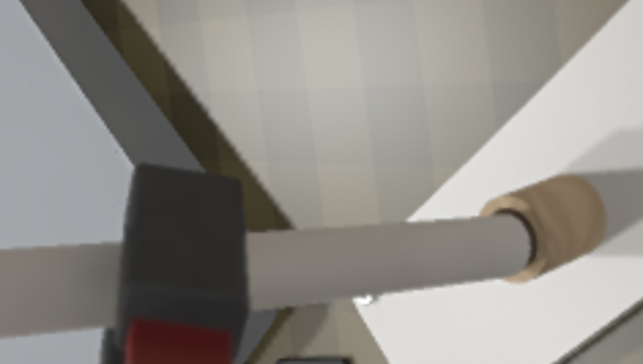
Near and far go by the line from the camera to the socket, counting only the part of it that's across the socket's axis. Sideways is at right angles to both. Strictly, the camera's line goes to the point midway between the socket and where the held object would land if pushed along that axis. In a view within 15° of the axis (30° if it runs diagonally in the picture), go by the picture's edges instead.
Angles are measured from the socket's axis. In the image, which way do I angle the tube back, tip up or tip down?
Tip up
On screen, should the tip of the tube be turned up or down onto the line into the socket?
up
